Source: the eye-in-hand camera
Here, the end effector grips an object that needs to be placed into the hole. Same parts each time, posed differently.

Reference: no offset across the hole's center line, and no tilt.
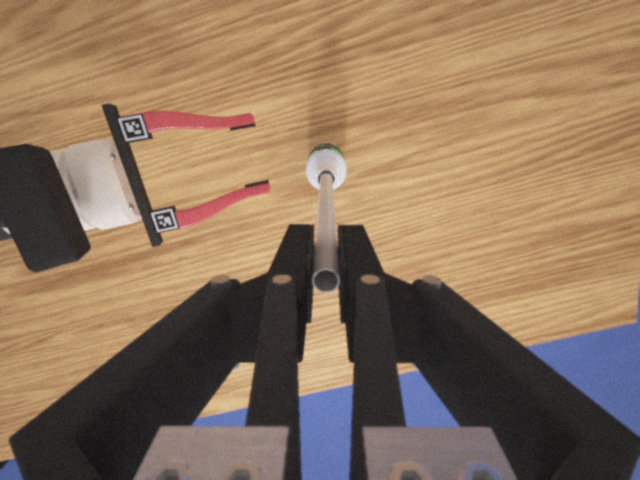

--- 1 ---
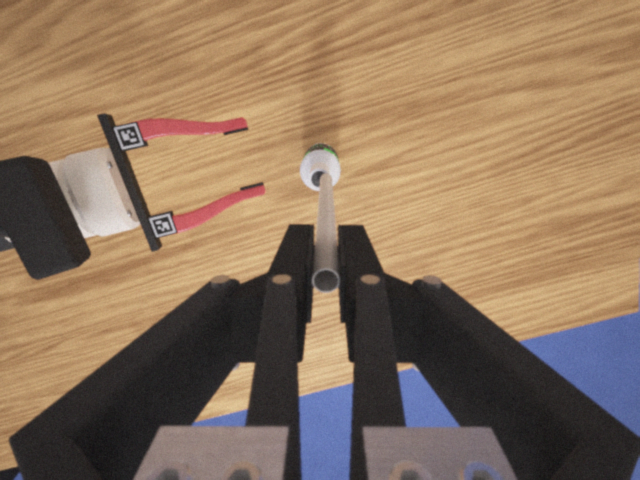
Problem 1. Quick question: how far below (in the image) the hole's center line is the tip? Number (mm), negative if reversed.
-1.0
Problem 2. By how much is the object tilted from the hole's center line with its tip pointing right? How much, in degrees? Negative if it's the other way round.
0
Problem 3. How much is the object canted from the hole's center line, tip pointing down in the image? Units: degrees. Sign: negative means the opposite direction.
0

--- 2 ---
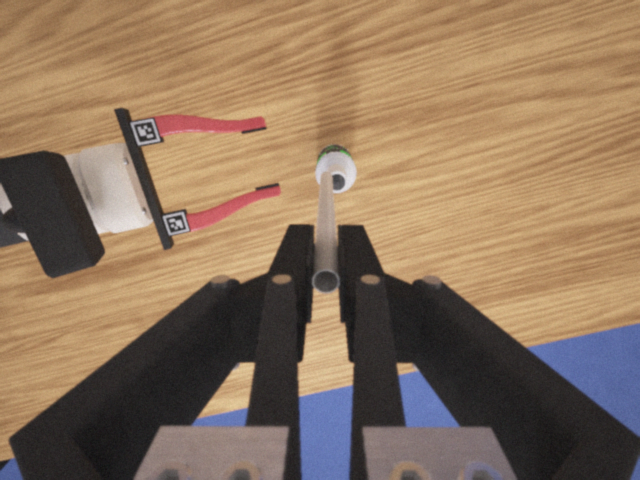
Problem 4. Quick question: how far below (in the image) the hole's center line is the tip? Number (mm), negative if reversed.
-3.9
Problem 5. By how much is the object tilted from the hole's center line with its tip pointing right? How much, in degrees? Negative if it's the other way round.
0
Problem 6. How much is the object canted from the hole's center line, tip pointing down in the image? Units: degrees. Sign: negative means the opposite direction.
0

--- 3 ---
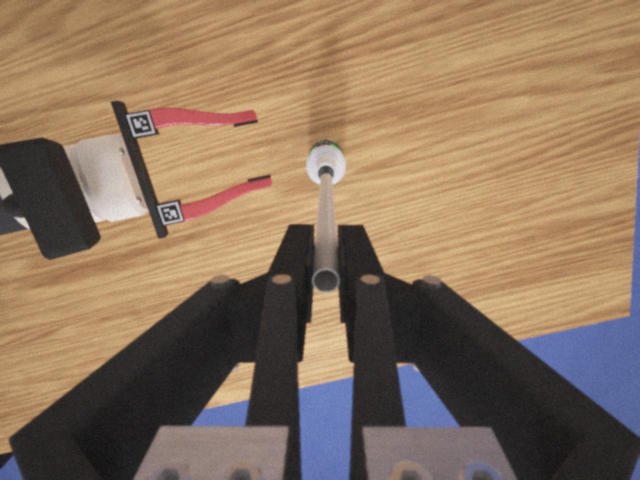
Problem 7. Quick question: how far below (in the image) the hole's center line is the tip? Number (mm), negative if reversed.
1.9
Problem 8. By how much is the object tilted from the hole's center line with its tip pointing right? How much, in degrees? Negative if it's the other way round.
0
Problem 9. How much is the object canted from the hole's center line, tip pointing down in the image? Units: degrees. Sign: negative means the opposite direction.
0

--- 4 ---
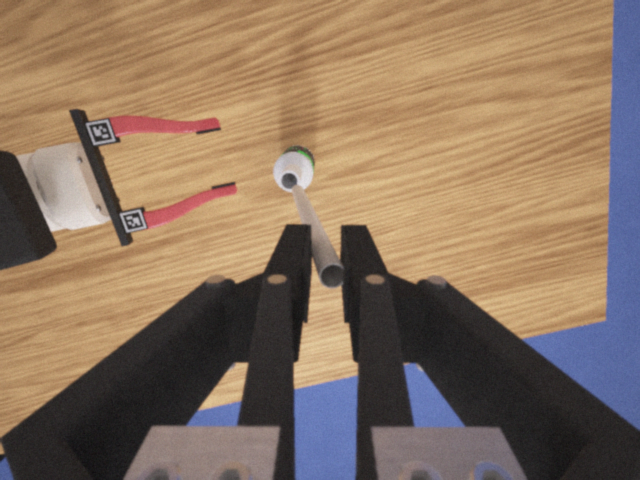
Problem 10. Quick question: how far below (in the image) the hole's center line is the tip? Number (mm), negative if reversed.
4.8
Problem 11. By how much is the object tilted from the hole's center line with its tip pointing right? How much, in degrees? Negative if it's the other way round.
-9
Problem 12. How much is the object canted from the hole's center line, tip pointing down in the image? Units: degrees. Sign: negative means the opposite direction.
4

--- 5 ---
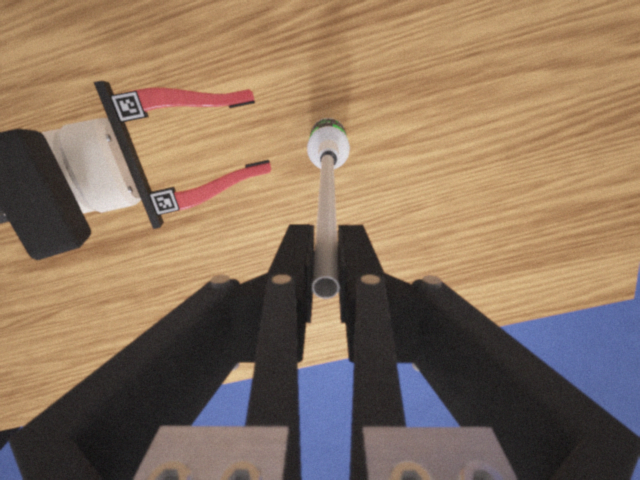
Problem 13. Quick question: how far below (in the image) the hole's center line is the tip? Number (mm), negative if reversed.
1.2
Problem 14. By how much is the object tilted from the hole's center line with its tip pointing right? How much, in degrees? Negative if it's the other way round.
0
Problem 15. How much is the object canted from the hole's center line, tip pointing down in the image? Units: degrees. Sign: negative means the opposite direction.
-1
